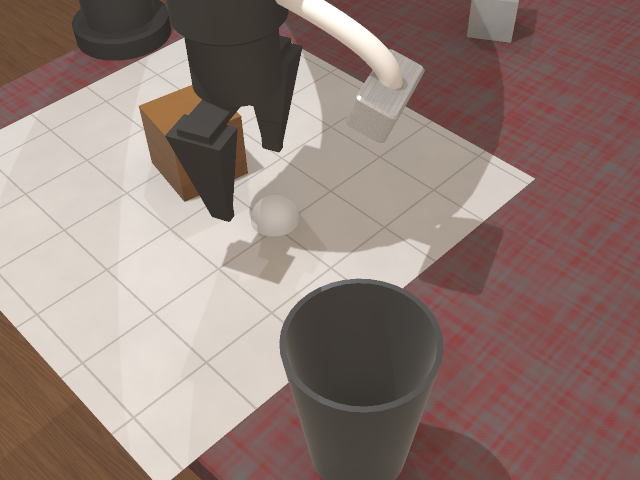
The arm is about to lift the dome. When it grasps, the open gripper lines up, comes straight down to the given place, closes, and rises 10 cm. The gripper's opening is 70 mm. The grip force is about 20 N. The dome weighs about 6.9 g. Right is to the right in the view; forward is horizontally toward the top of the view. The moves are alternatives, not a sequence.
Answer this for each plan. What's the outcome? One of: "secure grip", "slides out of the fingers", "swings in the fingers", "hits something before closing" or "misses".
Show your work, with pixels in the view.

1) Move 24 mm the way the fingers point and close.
Open fingertips: (229, 236) and (272, 175)
Their height above the table: 8 mm
Way in: clear.
The fingers overlap it by 4 mm from their tips.
They meet a corner or a slope.
That's too steep for friction to hold.
Answer: slides out of the fingers

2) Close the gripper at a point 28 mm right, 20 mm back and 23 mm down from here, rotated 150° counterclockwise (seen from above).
Open fingertips: (248, 244) and (328, 201)
Their height above the table: 9 mm
Way in: clear.
The fingers overlap it by 4 mm from their tips.
They meet a corner or a slope.
That's too steep for friction to hold.
Answer: slides out of the fingers
